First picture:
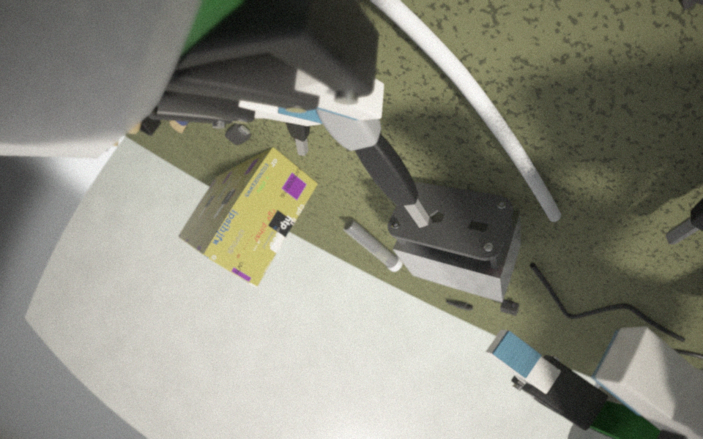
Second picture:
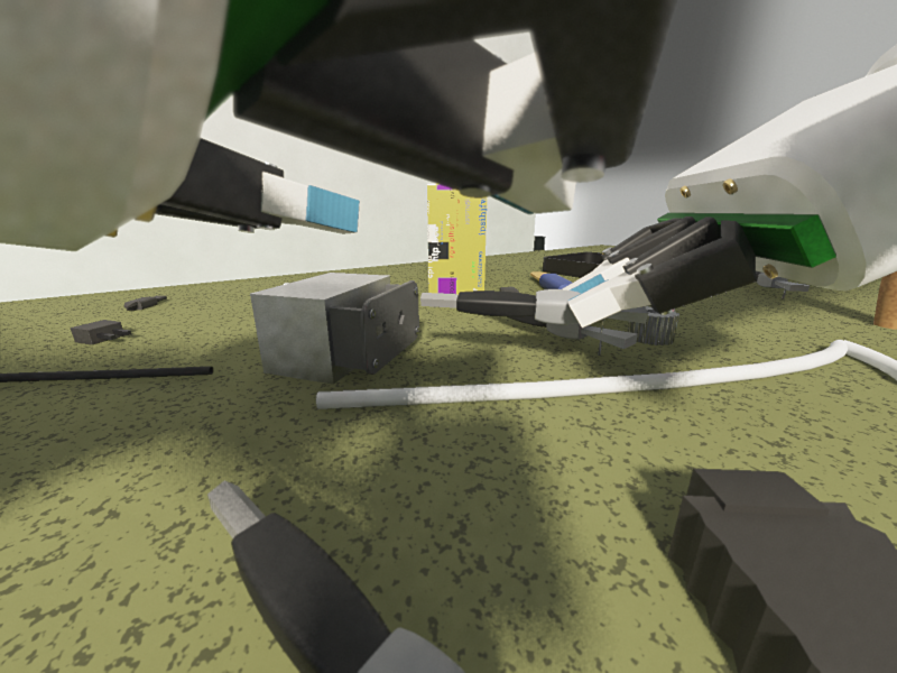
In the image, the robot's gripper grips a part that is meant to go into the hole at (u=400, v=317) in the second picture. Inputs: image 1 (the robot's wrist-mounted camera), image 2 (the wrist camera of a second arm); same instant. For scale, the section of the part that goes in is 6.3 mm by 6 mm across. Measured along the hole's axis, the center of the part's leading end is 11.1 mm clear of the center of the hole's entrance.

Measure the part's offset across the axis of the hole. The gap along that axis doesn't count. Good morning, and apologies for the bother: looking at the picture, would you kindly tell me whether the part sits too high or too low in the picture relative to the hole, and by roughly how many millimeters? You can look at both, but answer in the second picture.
Too high, by 9 mm
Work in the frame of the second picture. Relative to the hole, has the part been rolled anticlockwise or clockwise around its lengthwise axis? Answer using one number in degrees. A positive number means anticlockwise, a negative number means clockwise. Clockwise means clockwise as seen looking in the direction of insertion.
14.3
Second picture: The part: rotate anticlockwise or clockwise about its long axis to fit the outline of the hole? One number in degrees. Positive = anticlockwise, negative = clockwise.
-14.3
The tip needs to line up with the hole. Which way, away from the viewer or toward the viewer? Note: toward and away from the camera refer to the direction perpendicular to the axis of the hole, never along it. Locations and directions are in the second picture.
away
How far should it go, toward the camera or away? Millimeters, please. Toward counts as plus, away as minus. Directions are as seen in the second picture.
-2 mm
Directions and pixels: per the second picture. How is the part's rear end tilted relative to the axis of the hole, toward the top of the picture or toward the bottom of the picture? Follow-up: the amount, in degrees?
up, 1.3 degrees
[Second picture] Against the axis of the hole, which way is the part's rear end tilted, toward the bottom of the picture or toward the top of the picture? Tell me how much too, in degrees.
up, 1.3 degrees
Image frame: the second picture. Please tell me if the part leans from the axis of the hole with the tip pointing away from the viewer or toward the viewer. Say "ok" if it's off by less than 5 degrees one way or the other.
toward
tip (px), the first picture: (423, 221)
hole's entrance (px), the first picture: (437, 216)
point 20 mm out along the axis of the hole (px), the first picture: (426, 191)
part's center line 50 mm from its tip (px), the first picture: (366, 140)
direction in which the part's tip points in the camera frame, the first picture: [0.52, 0.55, 0.66]
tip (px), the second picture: (422, 299)
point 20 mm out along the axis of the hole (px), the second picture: (440, 321)
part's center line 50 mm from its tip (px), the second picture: (533, 305)
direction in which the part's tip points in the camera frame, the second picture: [-0.97, -0.07, 0.21]
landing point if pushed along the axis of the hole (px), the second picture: (400, 298)
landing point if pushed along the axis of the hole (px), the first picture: (429, 233)
